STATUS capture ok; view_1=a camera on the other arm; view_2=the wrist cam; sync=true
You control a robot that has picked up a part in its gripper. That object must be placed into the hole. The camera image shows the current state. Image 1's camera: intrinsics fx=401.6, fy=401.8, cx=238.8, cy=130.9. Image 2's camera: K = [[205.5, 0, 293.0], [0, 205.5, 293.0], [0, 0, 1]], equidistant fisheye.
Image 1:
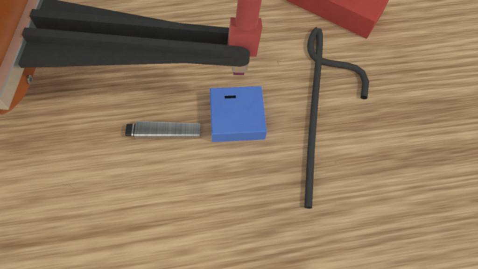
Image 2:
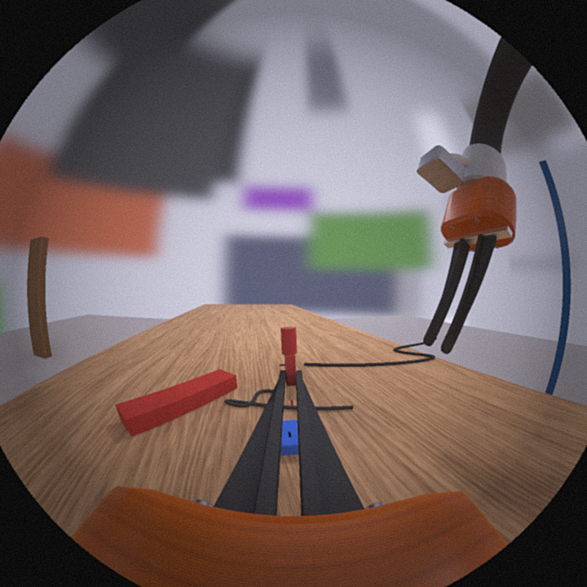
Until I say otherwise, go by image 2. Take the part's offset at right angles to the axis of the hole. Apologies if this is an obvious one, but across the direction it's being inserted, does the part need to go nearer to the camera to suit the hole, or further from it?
nearer
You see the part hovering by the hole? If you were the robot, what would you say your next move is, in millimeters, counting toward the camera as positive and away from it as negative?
+4 mm
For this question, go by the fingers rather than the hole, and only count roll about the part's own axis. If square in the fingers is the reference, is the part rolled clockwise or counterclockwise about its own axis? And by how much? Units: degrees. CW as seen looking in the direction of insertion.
Unclear from this view: probably between 3 deg counterclockwise and 31 deg counterclockwise. I'd look again from closer, or from another side.
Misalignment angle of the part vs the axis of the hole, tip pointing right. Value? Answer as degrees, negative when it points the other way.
+3
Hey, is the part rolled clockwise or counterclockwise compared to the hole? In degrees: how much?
Hard to tell from this view: somewhere between 8 deg clockwise and 20 deg counterclockwise. A closer look or another angle would help.
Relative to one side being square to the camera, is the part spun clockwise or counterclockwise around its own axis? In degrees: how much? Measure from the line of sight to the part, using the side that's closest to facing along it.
Can't tell exactly from this view: probably between 16 deg clockwise and 32 deg counterclockwise. A closer look or another angle would help.
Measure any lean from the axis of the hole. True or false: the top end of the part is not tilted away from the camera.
False
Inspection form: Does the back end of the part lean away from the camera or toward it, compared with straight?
The back end leans 3° away from the camera.
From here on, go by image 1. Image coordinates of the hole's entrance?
(230, 96)
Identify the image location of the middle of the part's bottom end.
(238, 74)
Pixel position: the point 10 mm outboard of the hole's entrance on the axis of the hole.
(230, 88)
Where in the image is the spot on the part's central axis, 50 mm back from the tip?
(248, 6)
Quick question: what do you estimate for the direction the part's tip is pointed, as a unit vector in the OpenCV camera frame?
[-0.09, 0.49, 0.86]
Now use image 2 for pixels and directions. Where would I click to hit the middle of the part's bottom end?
(291, 404)
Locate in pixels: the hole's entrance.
(289, 434)
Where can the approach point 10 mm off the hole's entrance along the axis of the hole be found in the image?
(289, 425)
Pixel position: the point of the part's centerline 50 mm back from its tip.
(288, 339)
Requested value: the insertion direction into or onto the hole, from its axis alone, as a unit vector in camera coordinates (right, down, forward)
[-0.02, 1.00, 0.03]
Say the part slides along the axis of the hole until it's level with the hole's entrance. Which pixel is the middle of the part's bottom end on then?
(291, 431)
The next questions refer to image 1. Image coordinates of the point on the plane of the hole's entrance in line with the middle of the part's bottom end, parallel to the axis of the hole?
(237, 99)
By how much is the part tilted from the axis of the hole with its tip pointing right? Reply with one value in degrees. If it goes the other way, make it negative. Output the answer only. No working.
-3
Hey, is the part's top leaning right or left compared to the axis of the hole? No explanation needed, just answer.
right
